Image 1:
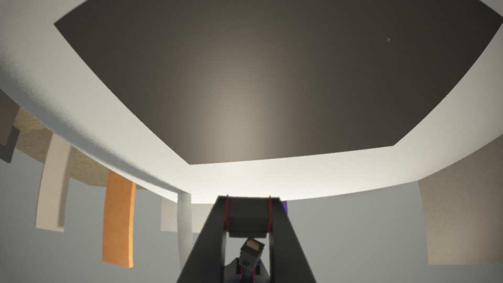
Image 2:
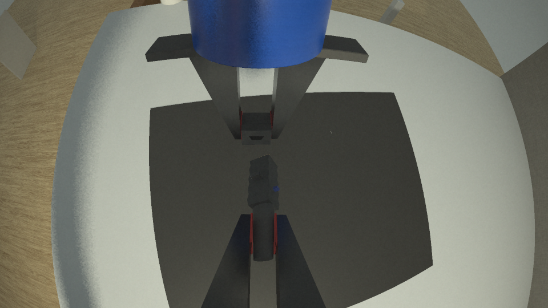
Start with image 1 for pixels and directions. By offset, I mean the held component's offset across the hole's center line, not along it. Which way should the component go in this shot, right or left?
It should go left.
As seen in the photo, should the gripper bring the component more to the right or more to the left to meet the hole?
It should bring it more to the left.
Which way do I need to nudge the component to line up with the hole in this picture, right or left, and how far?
Left, 4 mm
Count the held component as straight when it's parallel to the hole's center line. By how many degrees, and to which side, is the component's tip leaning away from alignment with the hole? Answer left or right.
3 degrees, right
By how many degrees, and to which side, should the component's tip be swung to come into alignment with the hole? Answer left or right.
3 degrees, left
